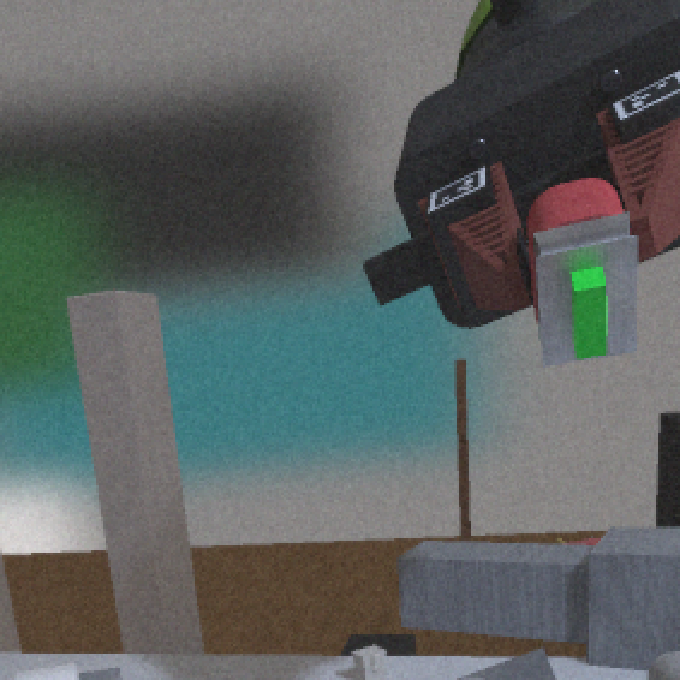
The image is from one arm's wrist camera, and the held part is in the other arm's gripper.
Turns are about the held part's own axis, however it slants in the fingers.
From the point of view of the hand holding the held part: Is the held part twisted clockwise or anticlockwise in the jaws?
Anticlockwise
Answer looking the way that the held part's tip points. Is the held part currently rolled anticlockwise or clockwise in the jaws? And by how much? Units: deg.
12° anticlockwise
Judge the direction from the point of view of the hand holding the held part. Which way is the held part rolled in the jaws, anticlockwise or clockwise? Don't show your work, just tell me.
Anticlockwise
